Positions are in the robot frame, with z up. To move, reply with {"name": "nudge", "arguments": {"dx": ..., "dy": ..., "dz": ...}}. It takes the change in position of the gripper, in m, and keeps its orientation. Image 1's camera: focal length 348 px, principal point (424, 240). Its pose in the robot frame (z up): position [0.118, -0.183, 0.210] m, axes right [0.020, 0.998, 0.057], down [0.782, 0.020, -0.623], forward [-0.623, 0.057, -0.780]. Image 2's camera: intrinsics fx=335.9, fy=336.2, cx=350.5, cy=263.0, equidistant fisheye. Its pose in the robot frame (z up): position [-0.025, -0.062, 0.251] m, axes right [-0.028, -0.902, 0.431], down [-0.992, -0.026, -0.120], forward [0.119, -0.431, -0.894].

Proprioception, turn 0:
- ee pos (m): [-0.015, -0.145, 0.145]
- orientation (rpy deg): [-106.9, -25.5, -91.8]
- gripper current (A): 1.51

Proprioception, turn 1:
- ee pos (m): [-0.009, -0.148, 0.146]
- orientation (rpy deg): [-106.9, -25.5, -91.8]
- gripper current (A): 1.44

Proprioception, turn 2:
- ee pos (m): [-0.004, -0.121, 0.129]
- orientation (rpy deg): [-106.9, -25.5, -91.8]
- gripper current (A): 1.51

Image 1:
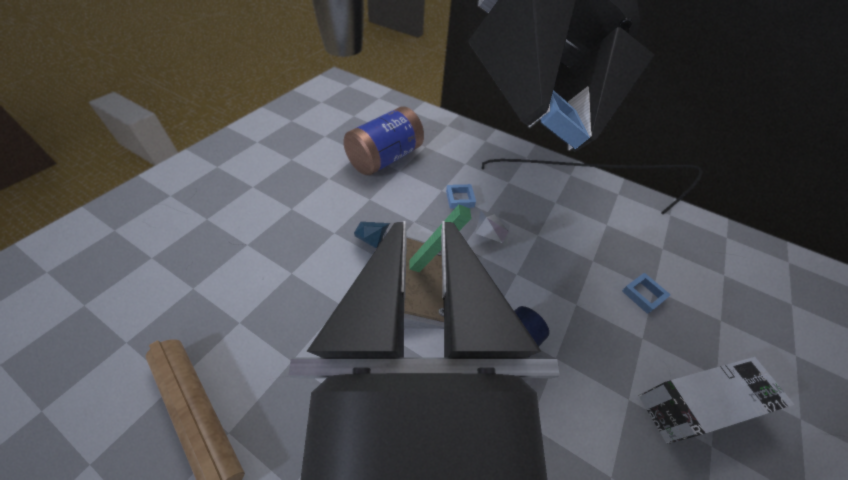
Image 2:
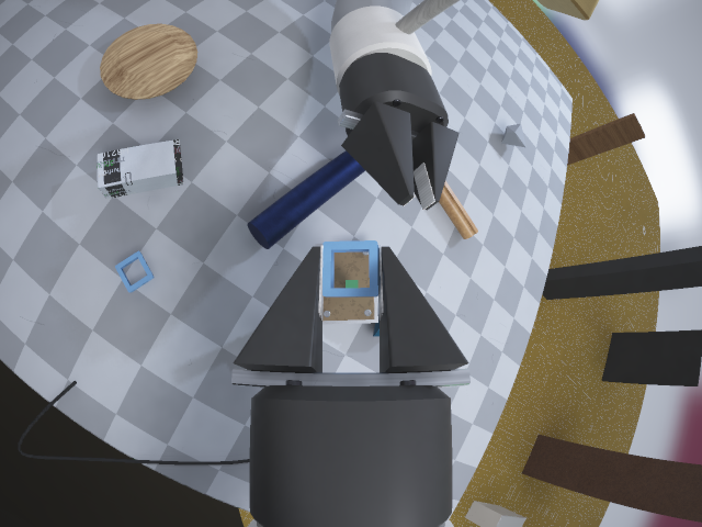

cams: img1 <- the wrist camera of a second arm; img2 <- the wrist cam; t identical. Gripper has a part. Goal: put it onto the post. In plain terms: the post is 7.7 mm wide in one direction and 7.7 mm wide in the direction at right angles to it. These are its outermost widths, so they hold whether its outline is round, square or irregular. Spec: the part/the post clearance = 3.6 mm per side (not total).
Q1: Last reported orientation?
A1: [-106.9, -25.5, -91.8]
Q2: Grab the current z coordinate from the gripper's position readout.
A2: 0.129 m
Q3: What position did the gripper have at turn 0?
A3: [-0.015, -0.145, 0.145]
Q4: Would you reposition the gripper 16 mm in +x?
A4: {"name": "nudge", "arguments": {"dx": 0.016, "dy": 0.000, "dz": 0.000}}
